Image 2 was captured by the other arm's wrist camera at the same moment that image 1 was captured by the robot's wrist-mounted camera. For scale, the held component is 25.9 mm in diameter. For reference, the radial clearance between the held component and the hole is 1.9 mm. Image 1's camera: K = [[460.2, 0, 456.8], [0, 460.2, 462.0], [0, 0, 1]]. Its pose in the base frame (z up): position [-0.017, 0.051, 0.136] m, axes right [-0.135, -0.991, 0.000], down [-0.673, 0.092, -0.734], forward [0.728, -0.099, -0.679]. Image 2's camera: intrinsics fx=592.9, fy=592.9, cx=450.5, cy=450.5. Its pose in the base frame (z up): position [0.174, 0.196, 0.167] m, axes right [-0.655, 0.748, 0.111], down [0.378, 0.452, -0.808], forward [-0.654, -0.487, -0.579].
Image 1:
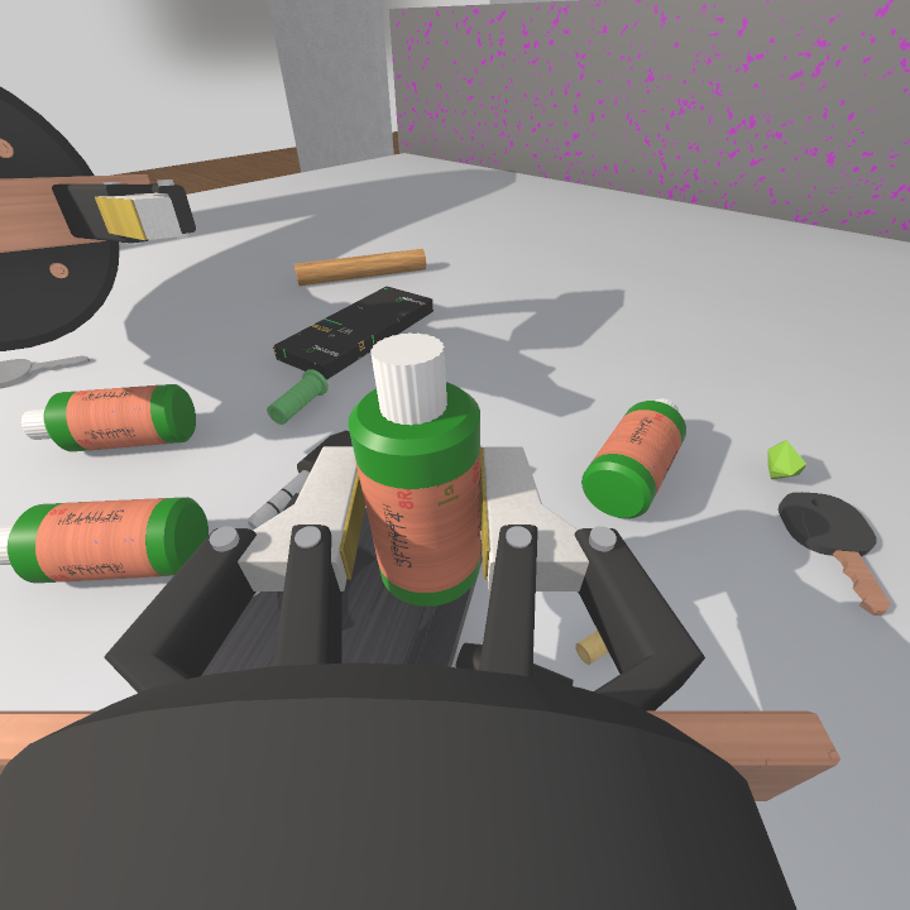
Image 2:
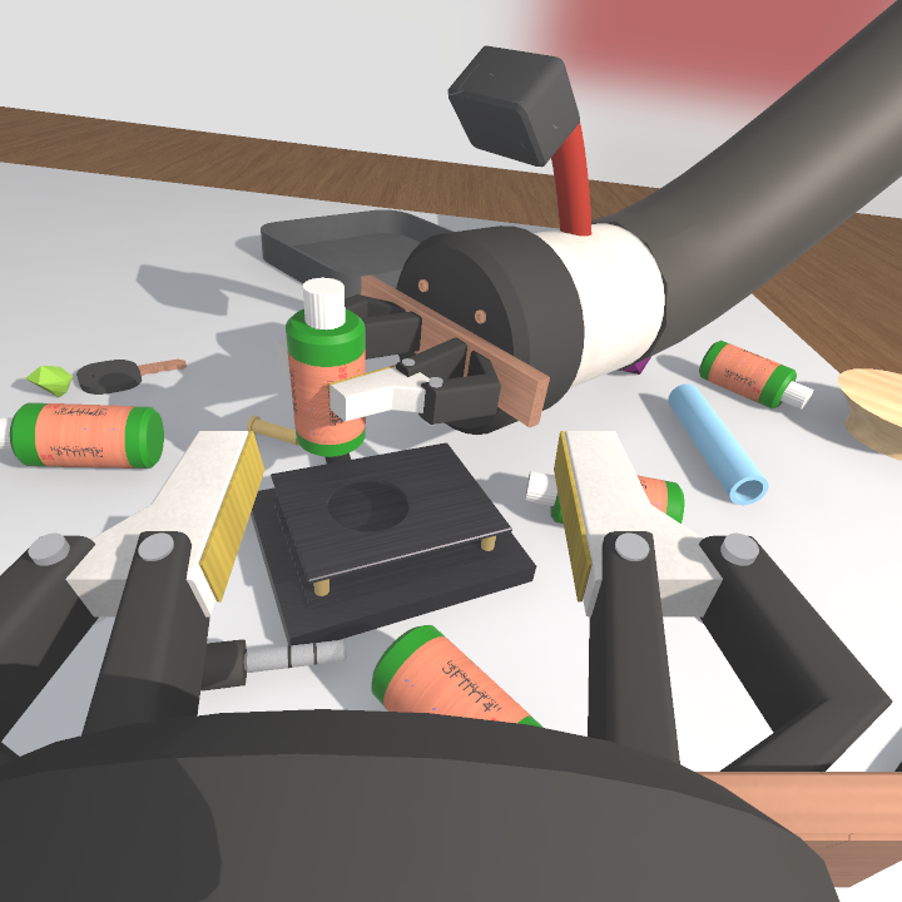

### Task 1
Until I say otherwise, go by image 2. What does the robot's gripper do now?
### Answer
Swing the held component's tail end 3° away from the viewer, pivoting on its lower end. Shift the held component 14.2 mm to the right and 24.8 mm toward the viewer. Then slide it straight in.
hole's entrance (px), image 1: (331, 584)
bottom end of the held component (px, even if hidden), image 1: (431, 567)
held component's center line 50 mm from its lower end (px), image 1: (413, 405)
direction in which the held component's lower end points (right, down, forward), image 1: [0.03, 0.77, 0.63]
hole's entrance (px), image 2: (368, 503)
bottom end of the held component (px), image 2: (331, 438)
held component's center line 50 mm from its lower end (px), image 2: (325, 320)
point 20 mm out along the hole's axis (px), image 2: (370, 459)
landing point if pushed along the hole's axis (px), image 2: (331, 462)
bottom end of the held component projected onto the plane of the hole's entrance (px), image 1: (432, 590)
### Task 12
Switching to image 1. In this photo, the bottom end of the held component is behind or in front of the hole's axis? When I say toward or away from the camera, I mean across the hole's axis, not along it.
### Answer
in front
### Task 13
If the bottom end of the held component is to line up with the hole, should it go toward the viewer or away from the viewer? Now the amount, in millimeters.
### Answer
away, 10.1 mm
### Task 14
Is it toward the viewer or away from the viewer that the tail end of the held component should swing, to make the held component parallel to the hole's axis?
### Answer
toward
